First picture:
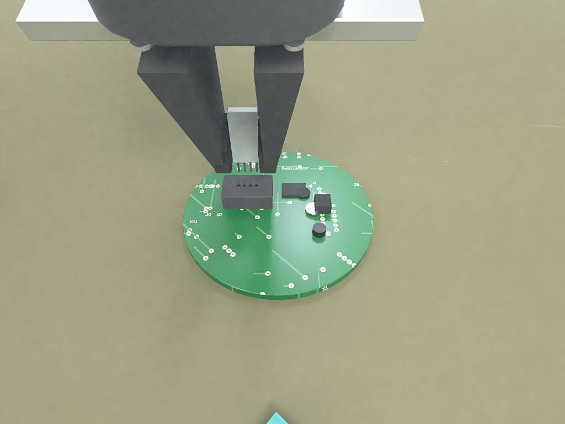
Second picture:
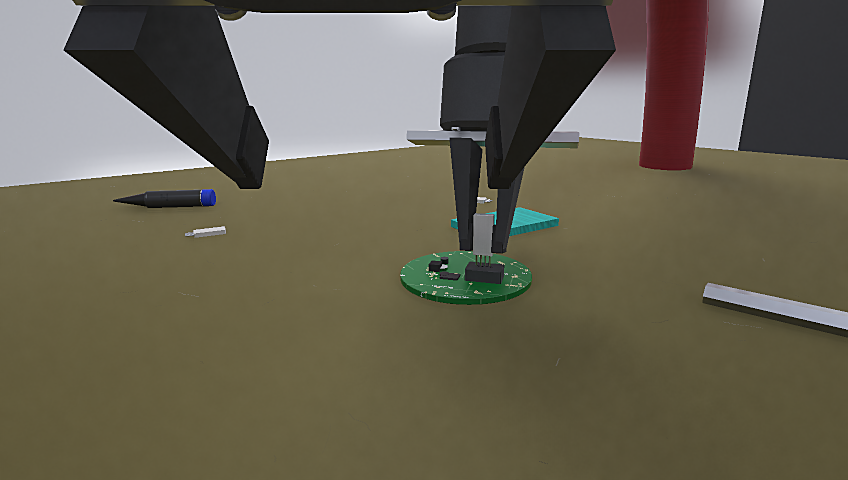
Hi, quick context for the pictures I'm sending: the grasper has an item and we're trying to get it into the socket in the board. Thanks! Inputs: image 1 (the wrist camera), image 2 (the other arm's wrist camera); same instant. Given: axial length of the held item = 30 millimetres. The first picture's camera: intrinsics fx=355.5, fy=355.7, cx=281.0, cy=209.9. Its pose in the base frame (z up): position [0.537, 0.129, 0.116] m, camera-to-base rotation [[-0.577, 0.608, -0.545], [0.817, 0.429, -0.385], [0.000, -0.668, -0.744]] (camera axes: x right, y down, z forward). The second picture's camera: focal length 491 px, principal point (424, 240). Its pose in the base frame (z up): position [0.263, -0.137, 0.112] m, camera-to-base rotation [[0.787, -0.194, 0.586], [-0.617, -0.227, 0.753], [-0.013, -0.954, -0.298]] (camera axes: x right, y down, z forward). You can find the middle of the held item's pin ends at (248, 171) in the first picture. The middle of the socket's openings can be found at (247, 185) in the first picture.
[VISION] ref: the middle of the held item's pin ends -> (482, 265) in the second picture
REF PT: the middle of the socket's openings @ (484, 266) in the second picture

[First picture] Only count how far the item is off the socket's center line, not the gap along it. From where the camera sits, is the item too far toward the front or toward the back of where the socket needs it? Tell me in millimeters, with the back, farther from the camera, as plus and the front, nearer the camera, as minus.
+5 mm
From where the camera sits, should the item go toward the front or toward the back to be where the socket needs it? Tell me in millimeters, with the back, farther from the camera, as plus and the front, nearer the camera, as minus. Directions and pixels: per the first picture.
-5 mm
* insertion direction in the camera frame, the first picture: [0.00, 0.67, 0.74]
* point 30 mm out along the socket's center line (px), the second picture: (486, 217)
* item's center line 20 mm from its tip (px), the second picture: (483, 231)
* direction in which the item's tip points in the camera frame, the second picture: [0.01, 0.95, 0.30]
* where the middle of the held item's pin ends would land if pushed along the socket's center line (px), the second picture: (482, 269)
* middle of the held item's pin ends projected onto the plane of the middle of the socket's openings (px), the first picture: (248, 176)
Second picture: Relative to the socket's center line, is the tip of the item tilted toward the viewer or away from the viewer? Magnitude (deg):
0 deg
